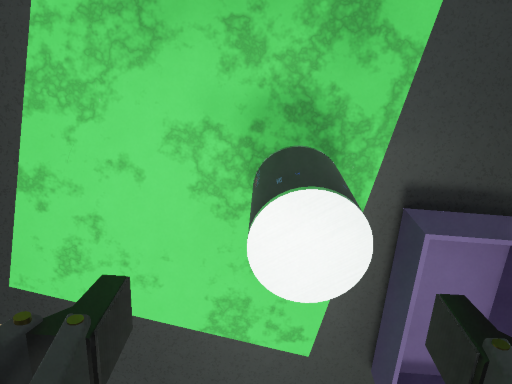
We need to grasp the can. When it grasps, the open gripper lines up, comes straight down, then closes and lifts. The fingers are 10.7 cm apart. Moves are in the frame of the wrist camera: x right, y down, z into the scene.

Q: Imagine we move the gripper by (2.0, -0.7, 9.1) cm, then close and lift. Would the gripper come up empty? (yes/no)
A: yes

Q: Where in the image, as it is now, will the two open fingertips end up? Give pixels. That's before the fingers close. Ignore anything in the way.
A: (213, 248) and (399, 258)

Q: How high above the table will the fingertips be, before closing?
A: 11.5 cm
